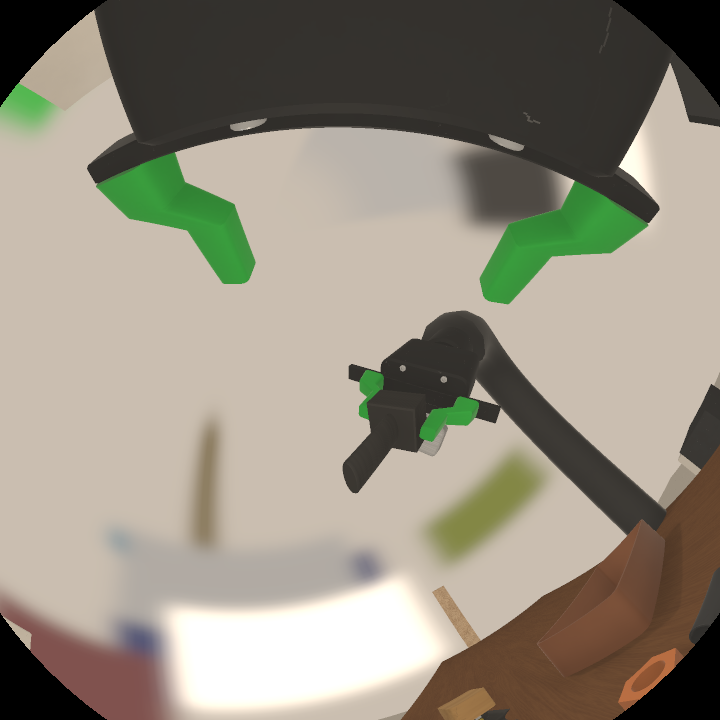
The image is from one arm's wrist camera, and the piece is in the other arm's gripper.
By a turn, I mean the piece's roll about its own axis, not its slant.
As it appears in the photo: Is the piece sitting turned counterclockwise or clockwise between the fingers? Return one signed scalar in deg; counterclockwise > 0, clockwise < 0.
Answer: 11.5
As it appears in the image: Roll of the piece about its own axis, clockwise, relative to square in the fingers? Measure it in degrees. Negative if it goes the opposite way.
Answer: -11.5
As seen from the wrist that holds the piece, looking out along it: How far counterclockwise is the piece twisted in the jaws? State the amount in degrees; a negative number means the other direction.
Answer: -11.5
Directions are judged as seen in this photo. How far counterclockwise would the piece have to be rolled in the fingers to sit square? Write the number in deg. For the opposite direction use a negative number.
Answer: -11.5
